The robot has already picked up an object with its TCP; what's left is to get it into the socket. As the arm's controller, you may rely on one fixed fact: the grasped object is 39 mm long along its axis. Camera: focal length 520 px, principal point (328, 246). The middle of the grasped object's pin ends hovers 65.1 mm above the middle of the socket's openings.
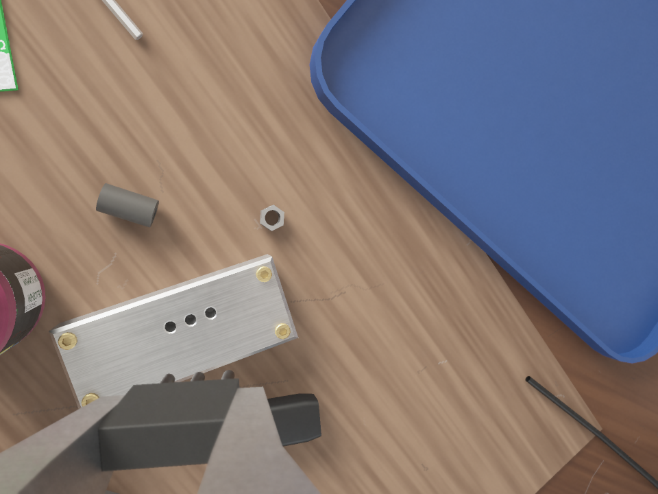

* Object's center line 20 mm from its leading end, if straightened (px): (199, 402)
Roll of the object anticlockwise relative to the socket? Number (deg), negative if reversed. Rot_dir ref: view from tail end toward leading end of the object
-15
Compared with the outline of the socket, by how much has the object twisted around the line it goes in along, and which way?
Clockwise, 15°.
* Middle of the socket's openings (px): (190, 319)
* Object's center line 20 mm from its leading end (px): (184, 407)
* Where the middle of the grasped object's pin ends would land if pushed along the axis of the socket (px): (199, 328)
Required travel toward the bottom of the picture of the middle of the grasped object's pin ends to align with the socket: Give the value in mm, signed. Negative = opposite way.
-3.6
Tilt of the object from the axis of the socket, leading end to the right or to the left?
Right
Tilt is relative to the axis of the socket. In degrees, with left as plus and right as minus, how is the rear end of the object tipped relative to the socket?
+10°
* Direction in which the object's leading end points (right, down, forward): [-0.07, -0.10, 0.99]
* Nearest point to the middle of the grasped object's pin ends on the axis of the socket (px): (186, 364)
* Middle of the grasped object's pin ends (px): (199, 377)
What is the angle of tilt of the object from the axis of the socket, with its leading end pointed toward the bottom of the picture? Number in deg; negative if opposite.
-3
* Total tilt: 10°
